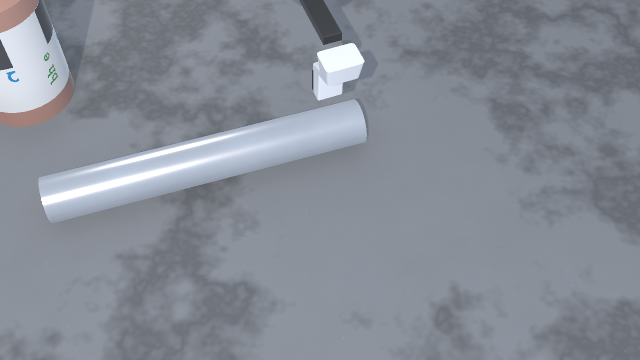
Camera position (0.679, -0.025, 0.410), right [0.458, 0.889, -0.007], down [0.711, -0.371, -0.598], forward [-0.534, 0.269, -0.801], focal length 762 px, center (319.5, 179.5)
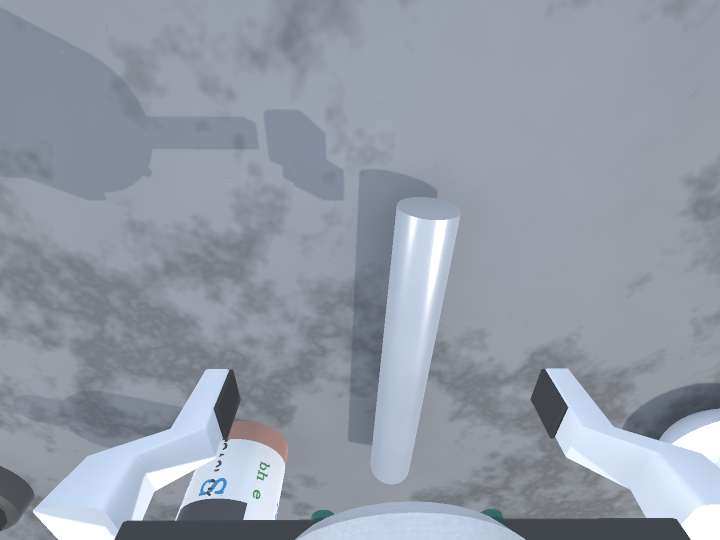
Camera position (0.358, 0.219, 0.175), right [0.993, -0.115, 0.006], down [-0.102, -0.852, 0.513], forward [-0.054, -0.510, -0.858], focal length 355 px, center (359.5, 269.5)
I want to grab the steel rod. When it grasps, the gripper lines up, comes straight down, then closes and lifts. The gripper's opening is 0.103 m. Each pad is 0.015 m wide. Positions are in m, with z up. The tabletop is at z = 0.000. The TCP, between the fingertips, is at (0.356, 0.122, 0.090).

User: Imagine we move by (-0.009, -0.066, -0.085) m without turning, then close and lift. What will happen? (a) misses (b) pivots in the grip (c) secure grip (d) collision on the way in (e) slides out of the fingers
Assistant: c
